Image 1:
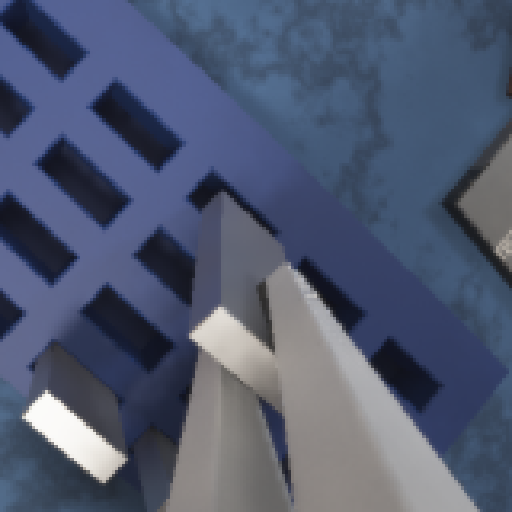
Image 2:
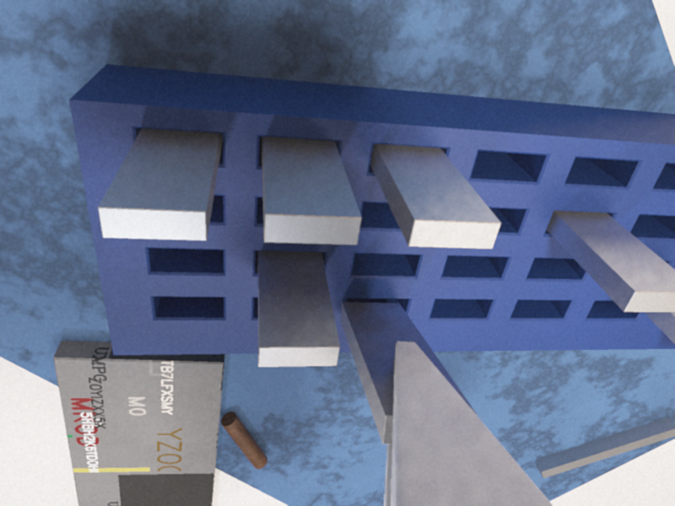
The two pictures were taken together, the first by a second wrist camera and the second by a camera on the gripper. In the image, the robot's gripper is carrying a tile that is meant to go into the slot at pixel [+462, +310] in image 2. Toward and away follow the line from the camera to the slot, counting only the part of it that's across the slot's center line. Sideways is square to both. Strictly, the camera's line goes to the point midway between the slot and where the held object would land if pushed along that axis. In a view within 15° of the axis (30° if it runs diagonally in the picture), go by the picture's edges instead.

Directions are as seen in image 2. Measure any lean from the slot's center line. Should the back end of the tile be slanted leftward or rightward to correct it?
It should be slanted leftward.

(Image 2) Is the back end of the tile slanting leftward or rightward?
It slants rightward.

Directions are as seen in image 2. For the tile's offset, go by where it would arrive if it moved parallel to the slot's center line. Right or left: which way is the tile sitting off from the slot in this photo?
left

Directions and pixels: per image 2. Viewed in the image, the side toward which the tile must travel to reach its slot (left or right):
Right

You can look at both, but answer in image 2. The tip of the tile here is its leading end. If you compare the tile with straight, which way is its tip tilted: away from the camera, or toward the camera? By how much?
Away from the camera, 18 degrees

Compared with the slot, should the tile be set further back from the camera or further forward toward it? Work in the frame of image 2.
Further back

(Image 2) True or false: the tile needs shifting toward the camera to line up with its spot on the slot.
False

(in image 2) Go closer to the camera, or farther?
Farther.
